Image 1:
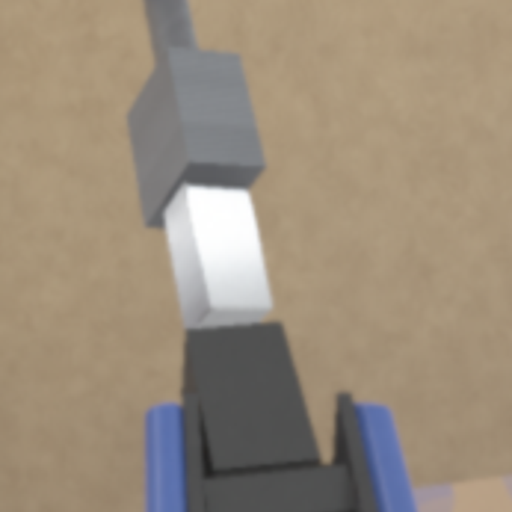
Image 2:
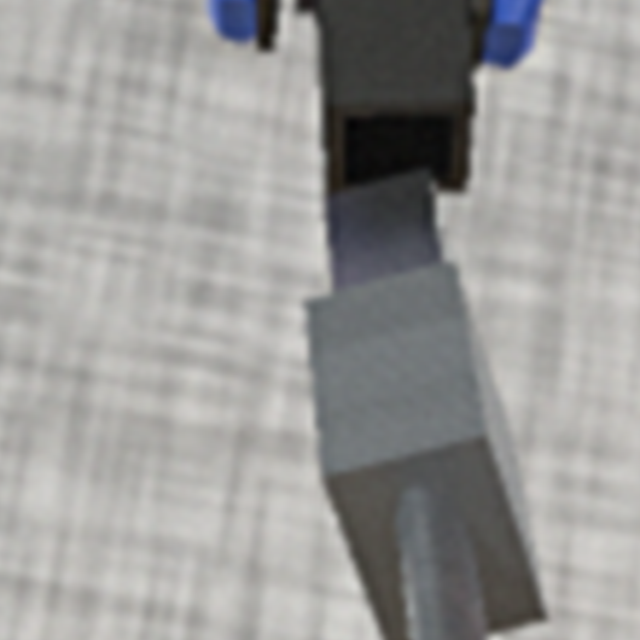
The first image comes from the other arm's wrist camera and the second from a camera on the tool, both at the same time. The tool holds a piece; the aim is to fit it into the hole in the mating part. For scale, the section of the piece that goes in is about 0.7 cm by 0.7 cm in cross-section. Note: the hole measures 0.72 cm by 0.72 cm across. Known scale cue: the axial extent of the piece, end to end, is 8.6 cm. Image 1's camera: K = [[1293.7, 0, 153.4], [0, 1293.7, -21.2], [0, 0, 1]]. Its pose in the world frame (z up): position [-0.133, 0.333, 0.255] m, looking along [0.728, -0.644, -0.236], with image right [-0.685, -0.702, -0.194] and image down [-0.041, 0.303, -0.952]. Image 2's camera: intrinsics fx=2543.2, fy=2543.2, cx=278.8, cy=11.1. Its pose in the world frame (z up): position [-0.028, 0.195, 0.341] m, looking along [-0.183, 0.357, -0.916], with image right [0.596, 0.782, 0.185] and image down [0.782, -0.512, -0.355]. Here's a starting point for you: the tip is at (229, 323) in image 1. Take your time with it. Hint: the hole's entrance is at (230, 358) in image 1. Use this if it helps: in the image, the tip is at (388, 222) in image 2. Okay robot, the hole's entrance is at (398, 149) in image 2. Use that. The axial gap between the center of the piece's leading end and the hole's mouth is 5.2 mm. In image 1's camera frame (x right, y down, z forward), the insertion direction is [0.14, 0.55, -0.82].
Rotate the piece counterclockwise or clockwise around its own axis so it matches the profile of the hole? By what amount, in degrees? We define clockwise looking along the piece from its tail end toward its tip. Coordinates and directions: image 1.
16° clockwise
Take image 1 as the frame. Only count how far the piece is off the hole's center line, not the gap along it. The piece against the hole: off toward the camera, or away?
away
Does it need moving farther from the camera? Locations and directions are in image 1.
No.
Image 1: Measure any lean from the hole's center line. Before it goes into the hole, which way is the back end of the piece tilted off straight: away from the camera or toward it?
The back end is tilted 17° toward the camera.
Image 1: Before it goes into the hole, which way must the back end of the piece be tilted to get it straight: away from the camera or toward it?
The back end must be tilted 17° away from the camera.
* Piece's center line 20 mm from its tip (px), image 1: (196, 159)
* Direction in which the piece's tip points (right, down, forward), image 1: [0.15, 0.77, -0.62]
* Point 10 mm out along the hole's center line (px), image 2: (407, 274)
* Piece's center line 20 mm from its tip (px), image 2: (418, 426)
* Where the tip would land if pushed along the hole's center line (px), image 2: (384, 159)
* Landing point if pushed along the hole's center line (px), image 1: (238, 363)
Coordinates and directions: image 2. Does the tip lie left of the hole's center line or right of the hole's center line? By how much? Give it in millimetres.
1.0 mm left
